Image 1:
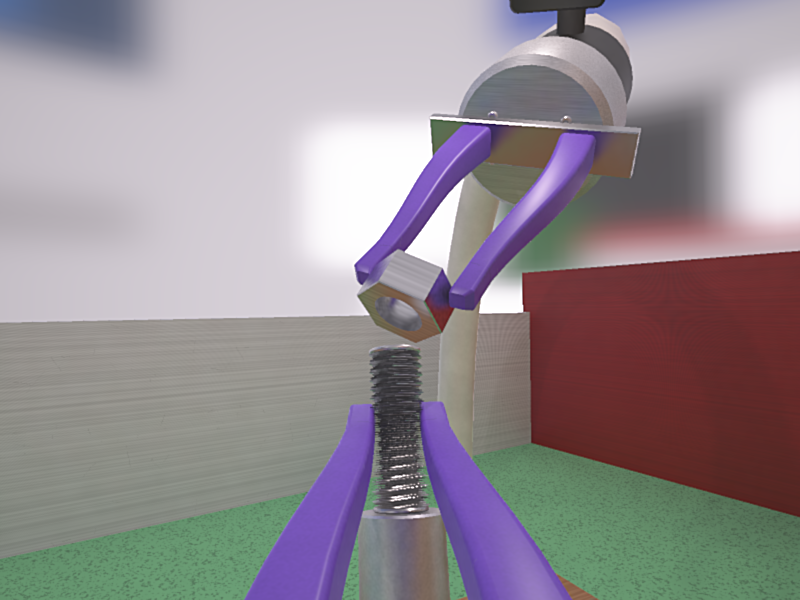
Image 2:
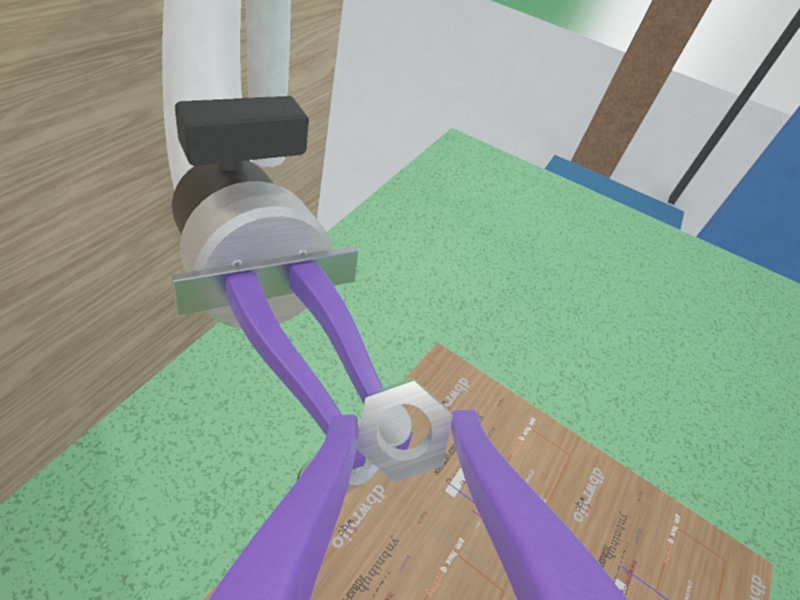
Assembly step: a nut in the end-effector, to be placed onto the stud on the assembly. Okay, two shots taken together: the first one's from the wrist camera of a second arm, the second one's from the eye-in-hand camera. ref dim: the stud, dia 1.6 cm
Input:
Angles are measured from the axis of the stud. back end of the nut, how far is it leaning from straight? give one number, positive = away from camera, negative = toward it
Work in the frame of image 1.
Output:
+19°
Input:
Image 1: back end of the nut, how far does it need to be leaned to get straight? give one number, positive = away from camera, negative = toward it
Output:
-19°
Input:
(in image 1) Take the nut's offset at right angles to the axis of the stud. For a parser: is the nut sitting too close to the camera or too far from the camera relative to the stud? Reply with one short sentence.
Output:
It is too far from the camera.
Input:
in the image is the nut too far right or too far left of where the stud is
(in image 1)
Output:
too far right
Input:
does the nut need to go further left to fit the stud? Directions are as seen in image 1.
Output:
yes
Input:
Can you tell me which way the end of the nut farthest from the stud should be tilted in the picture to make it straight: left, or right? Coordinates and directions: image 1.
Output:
Left
